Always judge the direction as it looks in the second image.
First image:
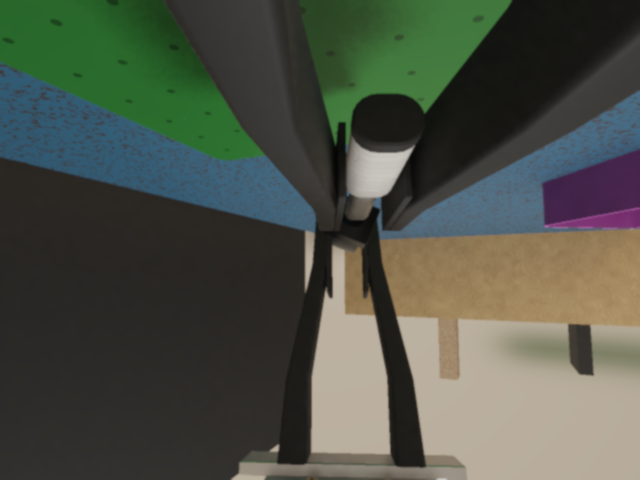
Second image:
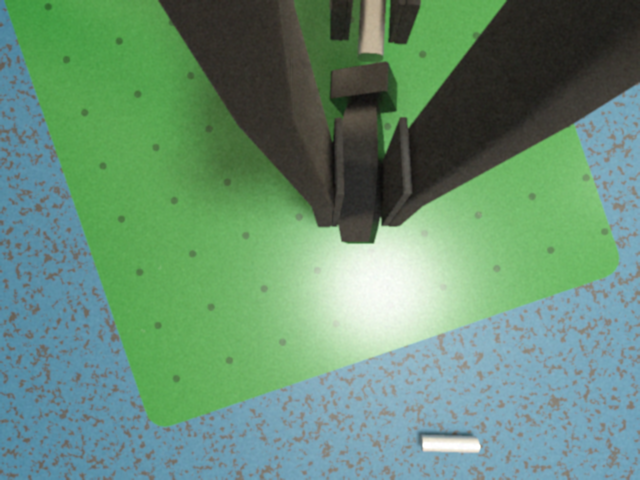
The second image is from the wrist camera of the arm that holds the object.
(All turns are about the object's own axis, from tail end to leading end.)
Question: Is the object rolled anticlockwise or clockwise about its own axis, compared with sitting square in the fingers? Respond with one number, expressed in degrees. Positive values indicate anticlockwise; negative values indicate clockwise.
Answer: 23
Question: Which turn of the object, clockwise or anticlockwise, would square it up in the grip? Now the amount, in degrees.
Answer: 23° clockwise
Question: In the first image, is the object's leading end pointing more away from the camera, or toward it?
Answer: toward
